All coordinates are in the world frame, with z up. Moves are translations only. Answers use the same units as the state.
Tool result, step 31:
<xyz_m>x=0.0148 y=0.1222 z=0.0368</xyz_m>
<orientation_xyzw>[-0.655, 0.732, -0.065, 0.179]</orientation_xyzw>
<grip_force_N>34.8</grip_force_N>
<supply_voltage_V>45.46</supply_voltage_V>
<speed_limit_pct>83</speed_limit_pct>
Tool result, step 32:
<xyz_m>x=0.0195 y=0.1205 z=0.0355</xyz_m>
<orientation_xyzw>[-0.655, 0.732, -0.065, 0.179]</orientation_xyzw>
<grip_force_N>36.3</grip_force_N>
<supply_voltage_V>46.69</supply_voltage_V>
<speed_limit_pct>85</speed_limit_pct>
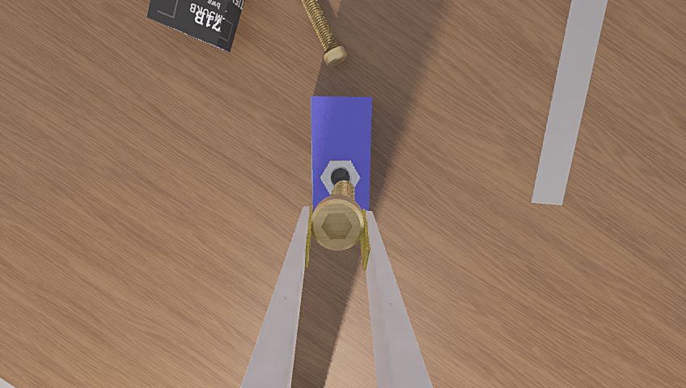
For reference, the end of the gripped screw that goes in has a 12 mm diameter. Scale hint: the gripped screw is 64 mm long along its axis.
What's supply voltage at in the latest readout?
46.69 V
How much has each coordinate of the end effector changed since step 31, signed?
x=0.0047 y=-0.0017 z=-0.0013
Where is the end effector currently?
x=0.0195 y=0.1205 z=0.0355
